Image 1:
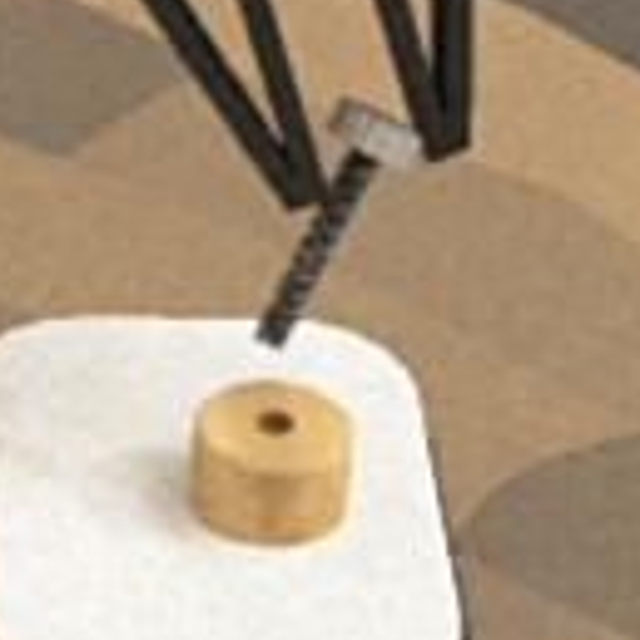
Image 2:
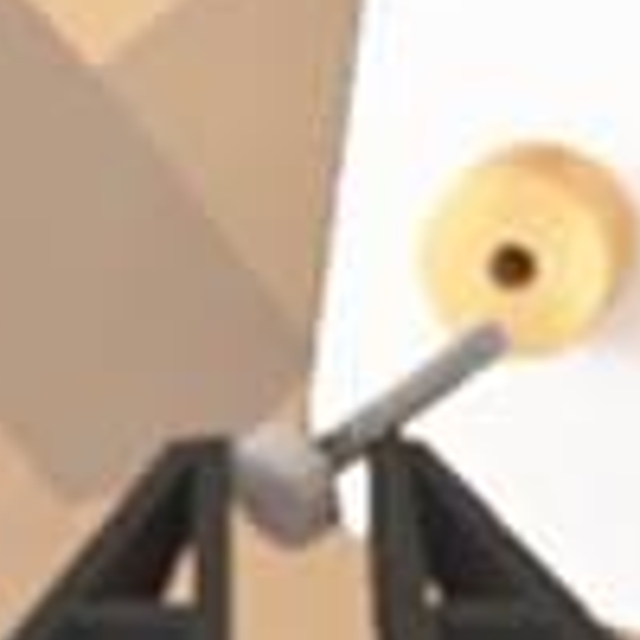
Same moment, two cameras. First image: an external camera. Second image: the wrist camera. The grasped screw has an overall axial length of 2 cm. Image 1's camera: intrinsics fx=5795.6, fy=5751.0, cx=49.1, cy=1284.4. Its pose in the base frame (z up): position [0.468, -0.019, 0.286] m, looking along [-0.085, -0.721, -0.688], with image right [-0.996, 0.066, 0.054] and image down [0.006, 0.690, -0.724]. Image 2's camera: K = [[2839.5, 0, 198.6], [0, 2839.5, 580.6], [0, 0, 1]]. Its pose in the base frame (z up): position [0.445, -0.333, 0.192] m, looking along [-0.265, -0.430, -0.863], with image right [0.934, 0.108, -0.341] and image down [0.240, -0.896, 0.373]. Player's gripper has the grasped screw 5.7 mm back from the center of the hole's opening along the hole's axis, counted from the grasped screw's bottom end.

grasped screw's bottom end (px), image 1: (267, 344)
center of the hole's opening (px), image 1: (274, 423)
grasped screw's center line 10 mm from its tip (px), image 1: (326, 228)
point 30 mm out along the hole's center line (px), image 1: (307, 91)
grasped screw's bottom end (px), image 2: (495, 335)
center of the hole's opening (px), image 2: (511, 267)
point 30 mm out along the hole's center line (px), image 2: (373, 424)
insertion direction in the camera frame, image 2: [0.34, -0.37, 0.86]
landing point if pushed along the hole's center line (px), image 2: (518, 307)
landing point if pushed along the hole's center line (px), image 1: (261, 404)
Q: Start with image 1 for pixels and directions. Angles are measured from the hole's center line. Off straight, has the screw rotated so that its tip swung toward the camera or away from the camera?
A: Toward the camera
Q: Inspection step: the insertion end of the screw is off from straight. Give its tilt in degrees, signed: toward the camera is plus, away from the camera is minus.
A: 26.2°
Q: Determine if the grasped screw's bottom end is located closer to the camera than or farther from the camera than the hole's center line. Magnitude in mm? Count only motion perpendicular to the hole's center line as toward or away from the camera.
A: 2.3 mm farther
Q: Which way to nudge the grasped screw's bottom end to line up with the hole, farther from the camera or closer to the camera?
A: closer
